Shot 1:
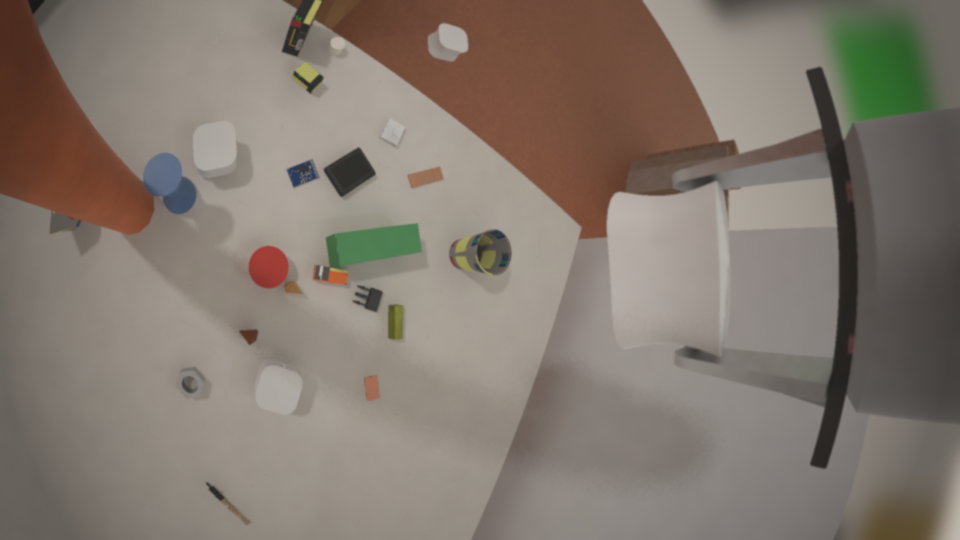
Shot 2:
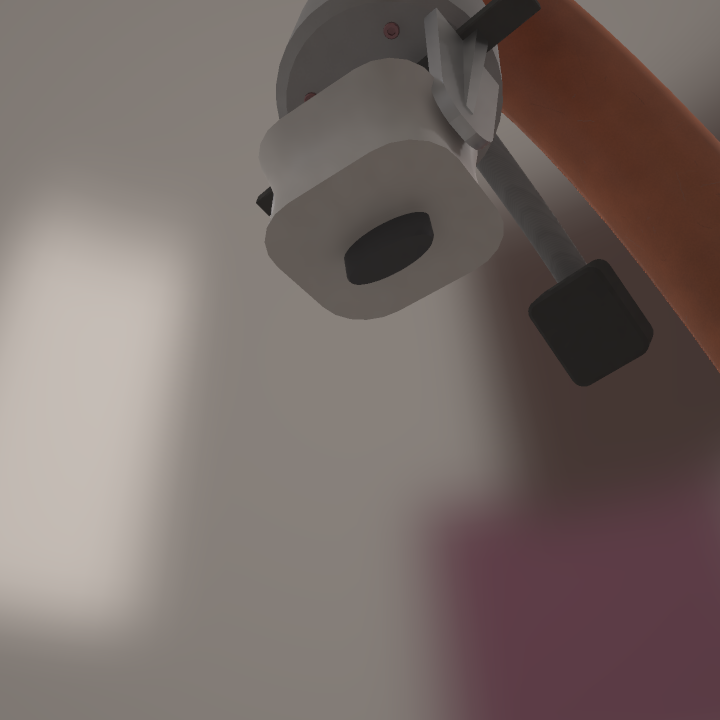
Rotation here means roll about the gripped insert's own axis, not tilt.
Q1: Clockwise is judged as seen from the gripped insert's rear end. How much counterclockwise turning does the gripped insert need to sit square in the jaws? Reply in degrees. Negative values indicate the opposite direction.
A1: -8
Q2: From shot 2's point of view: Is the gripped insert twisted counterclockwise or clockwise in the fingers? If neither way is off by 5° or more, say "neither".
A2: clockwise
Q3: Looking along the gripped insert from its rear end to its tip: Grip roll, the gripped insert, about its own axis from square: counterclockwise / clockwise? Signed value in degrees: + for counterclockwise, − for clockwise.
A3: 8
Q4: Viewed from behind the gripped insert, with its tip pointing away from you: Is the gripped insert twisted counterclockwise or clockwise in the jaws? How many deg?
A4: 8° counterclockwise
